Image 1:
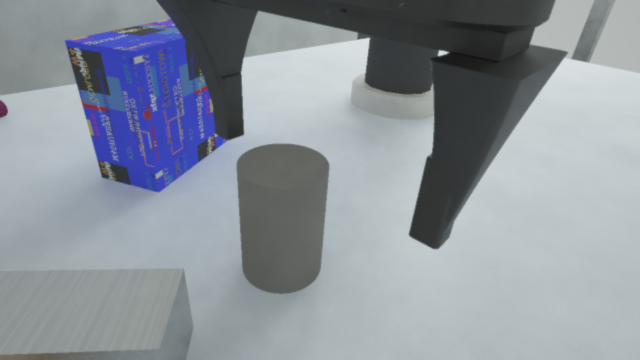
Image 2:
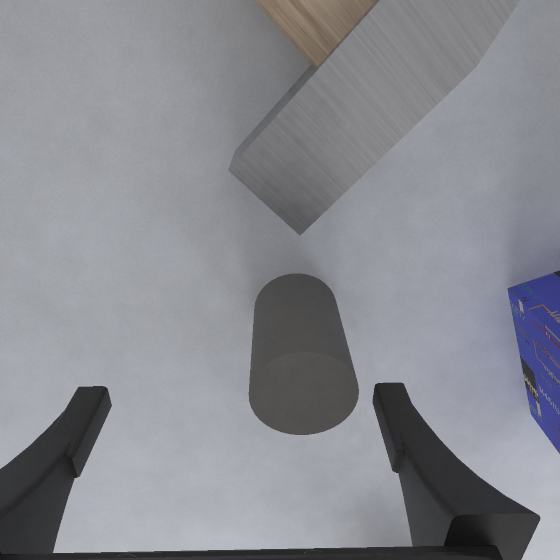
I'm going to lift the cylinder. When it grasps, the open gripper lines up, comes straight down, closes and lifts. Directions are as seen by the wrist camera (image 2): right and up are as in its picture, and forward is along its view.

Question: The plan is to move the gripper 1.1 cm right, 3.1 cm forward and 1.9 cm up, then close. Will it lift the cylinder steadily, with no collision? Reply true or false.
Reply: true

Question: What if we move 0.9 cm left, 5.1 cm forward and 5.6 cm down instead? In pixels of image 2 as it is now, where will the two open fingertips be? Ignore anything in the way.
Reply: [136, 490] and [327, 487]

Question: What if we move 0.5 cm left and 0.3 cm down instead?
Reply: [94, 406] and [357, 403]
